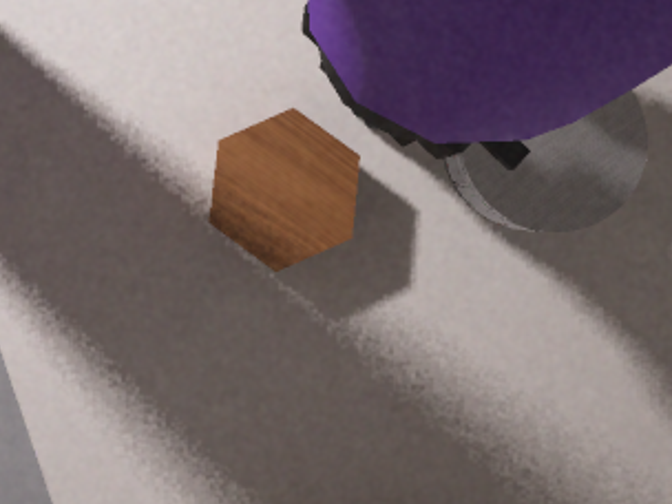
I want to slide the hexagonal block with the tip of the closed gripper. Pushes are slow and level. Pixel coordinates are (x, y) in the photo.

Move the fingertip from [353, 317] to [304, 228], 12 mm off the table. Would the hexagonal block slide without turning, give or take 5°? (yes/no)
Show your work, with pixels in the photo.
In the photo, it goes mostly up.
The center of mass is at [284, 190].
The push's line passes through the center of mass.
Pushing up, through the center of mass, slides it with almost no turn.
Answer: yes
